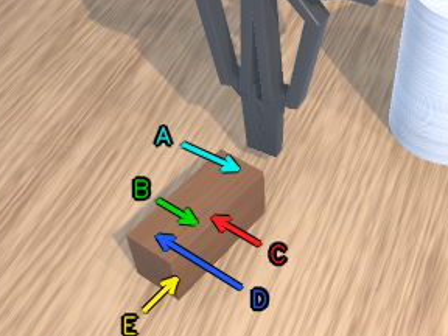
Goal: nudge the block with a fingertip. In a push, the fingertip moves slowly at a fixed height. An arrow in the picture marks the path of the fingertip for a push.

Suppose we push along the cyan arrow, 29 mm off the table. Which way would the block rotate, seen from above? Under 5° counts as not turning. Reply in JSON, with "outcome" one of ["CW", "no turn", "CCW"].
{"outcome": "CW"}
